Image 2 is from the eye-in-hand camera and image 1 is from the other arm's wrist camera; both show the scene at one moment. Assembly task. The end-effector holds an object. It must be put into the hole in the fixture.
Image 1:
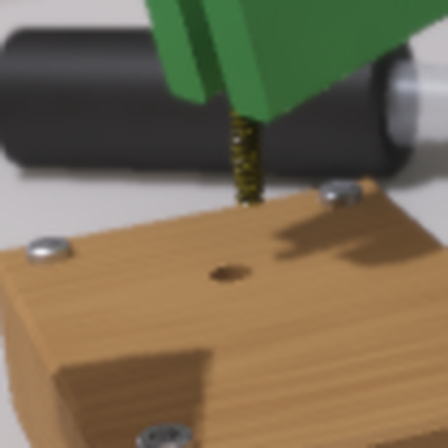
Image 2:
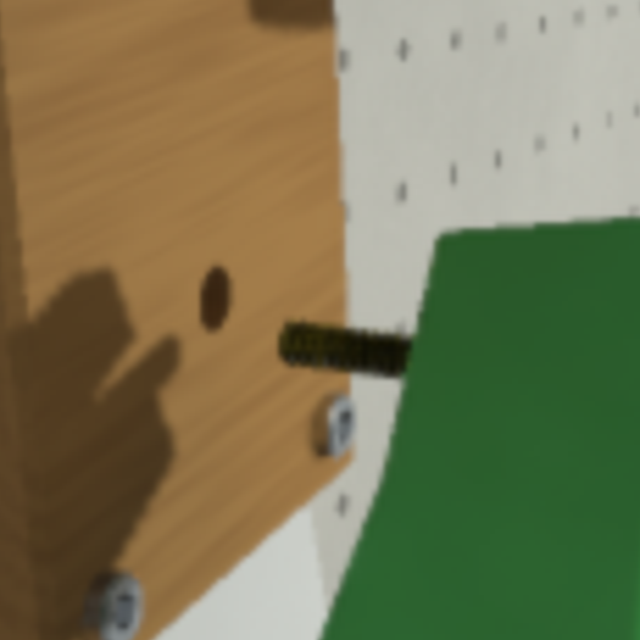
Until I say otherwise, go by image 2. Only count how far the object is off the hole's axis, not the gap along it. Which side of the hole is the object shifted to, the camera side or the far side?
The camera side, 2.4 mm.

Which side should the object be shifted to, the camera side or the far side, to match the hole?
The far side, 2.4 mm.

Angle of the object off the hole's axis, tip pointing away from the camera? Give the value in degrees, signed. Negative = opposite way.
3

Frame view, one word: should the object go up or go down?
up

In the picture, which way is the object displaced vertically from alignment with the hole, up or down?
Down
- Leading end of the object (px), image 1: [250, 202]
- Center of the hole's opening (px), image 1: [231, 273]
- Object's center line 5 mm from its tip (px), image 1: [247, 153]
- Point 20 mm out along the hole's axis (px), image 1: [209, 75]
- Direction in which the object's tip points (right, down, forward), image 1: [0.03, 0.97, 0.24]
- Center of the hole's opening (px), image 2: [215, 299]
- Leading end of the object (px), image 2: [288, 342]
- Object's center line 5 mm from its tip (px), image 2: [361, 351]
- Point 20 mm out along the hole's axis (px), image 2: [514, 329]
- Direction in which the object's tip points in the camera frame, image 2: [-0.96, -0.12, 0.26]
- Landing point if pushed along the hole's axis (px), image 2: [194, 332]
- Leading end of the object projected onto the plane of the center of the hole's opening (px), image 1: [256, 263]

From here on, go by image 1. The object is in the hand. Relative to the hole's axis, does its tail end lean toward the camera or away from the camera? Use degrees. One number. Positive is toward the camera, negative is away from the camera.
-1
